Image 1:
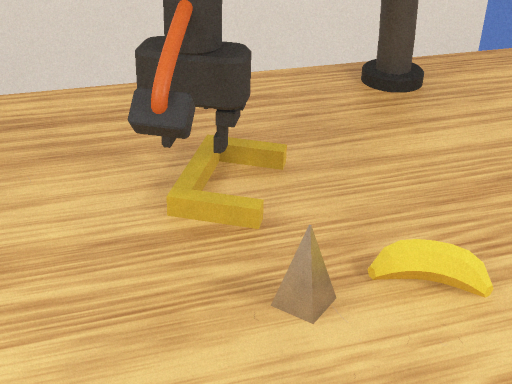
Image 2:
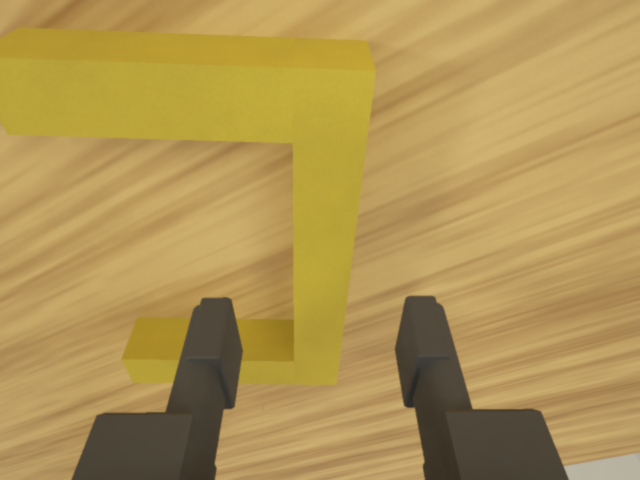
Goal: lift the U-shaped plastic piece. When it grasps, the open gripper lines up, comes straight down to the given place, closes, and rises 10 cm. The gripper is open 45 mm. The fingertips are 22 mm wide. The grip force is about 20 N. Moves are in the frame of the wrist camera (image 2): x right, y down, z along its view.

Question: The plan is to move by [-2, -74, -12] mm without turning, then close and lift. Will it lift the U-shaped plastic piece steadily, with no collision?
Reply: No
